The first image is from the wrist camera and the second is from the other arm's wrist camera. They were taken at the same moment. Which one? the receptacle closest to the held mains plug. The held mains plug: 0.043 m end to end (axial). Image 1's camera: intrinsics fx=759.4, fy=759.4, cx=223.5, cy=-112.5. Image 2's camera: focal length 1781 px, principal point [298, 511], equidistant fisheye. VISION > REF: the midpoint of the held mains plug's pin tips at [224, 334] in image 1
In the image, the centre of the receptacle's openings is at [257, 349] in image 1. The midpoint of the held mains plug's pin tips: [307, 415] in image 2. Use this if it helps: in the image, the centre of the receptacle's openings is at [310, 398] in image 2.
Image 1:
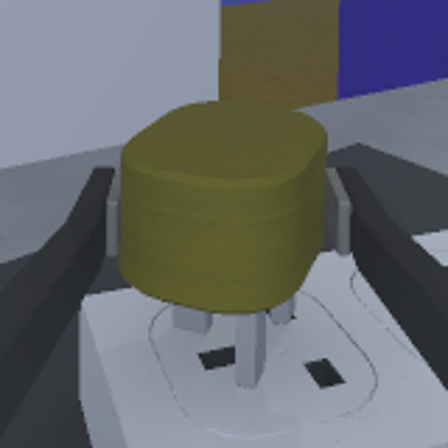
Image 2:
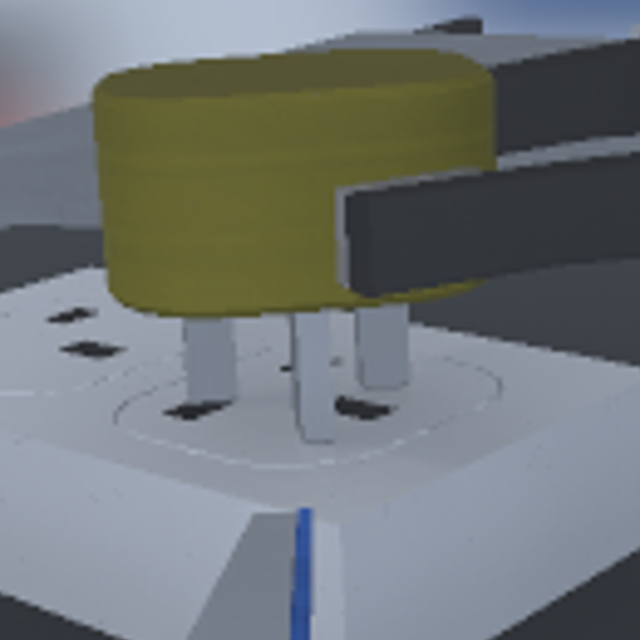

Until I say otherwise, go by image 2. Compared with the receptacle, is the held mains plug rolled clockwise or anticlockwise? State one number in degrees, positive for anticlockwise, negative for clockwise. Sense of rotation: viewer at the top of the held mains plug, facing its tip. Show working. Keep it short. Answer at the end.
Across its tip, its midline runs from [193, 425] to [421, 405]
Matched to the receptacle, that would run from [228, 447] to [381, 385]
So it's rolled about 41° clockwise
Final answer: -41

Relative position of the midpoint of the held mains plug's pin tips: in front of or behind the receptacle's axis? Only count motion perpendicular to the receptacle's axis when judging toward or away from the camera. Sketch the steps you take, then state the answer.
Image 2: tip at [307, 415], receptacle at [310, 398]
Image 1: tip at [224, 334], receptacle at [257, 349]
Let g be the gap along the axis, d the offset away from image 2's camera, and s the offset to the right in image 2
s ≈ -0.5 mm
In image 2 it looks -2.1 mm out along the axis: 0.95 g + 0.31 d = -2.1
In image 1 it looks -7.0 mm across the axis (right is positive): 0.91 d - 0.41 s = -7.0
Solving: g = 0.4 mm, d = -7.9 mm
Final answer: in front

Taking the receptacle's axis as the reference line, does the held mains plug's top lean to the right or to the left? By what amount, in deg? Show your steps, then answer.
Tip at [307, 415]
30 mm back along its center line: [294, 176]
If it were straight, that would be at [294, 176]
The difference has a component of 0.0 px to the right
At about 8.49 px/mm, that's 0.0 / 8.49 = 0.0 mm
Its top leans asin(0.0 / 30) = 0° that way
Final answer: 0 degrees
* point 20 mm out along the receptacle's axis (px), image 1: [259, 253]
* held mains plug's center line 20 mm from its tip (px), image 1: [226, 241]
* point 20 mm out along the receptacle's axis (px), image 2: [302, 246]
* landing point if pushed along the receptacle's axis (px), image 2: [308, 418]
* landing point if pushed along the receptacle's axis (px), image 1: [224, 336]

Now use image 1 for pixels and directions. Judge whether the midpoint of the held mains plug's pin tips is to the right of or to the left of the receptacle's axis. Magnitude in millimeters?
6.9 mm left
